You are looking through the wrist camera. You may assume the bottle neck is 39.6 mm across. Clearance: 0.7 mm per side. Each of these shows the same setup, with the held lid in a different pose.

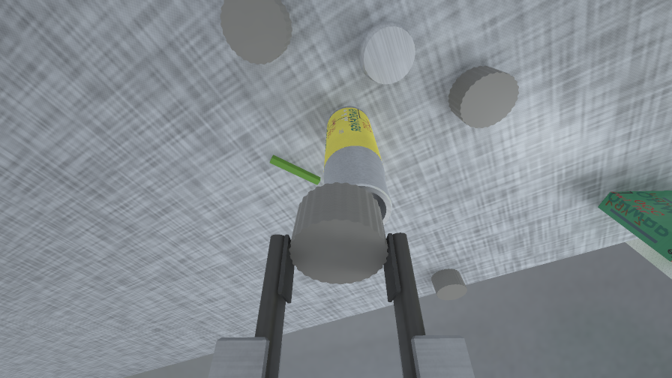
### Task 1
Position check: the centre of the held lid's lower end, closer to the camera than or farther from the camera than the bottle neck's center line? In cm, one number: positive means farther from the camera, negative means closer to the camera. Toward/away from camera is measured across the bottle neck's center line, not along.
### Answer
-0.4

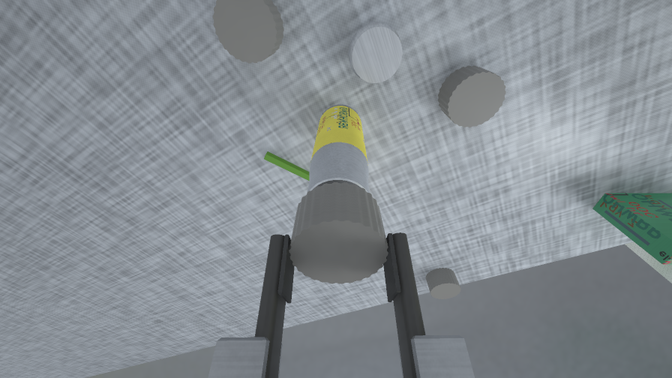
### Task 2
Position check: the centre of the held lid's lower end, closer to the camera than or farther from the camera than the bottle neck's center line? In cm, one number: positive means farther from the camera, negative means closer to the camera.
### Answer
-0.3

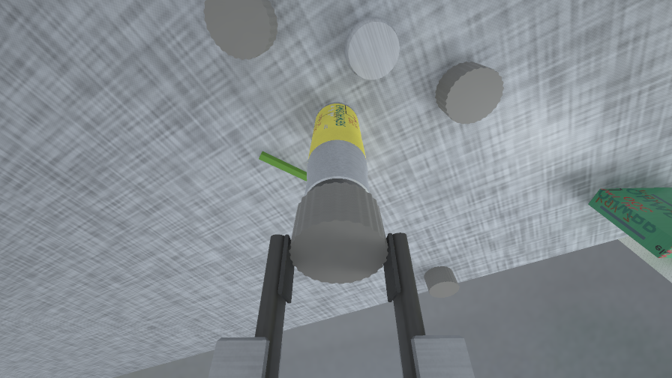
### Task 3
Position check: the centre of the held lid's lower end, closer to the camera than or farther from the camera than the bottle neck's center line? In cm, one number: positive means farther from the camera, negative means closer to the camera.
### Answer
0.0

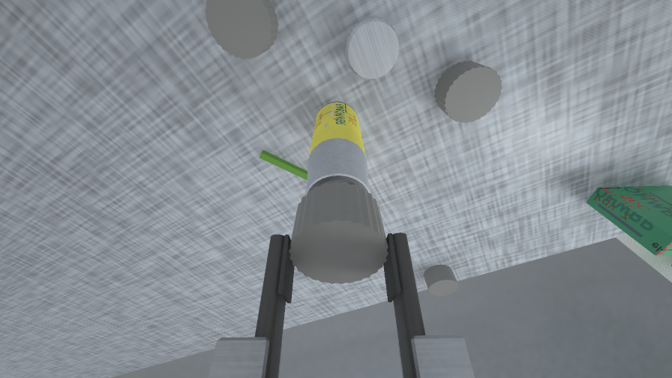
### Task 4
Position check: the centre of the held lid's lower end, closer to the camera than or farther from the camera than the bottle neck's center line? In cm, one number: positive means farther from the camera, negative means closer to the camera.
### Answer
0.0

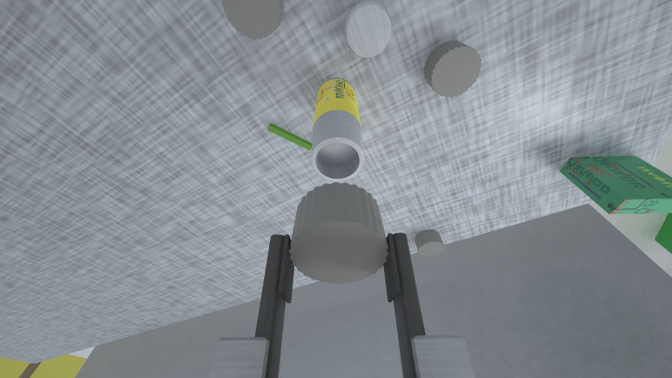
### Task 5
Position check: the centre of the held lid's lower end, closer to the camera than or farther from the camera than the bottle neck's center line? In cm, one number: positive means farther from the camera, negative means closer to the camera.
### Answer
-0.3
